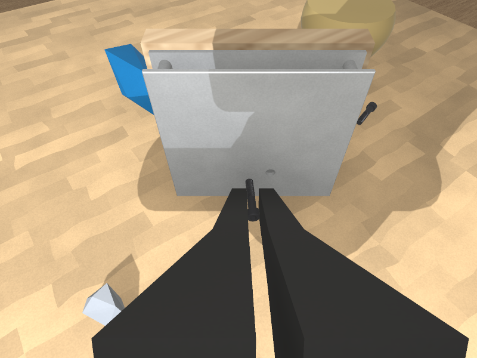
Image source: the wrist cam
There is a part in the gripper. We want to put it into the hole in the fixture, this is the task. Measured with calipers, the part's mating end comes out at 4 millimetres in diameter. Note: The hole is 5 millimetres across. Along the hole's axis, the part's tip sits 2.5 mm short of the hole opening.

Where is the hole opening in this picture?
(270, 172)
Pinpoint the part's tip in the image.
(249, 181)
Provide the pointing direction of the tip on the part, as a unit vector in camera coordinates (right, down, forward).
[-0.08, -0.74, 0.67]
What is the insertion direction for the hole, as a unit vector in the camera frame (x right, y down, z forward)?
[0.00, -0.78, 0.62]
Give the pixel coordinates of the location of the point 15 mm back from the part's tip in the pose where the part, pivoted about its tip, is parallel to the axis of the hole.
(249, 205)
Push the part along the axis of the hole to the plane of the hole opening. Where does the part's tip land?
(249, 177)
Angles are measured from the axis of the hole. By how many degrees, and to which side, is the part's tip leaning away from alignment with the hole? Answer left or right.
5 degrees, left
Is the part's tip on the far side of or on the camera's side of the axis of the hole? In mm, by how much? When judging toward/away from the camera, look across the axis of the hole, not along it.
3 mm to the far side
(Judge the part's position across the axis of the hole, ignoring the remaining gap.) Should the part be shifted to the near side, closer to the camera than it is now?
Yes
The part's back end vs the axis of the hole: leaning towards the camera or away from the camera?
towards
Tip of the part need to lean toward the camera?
Yes
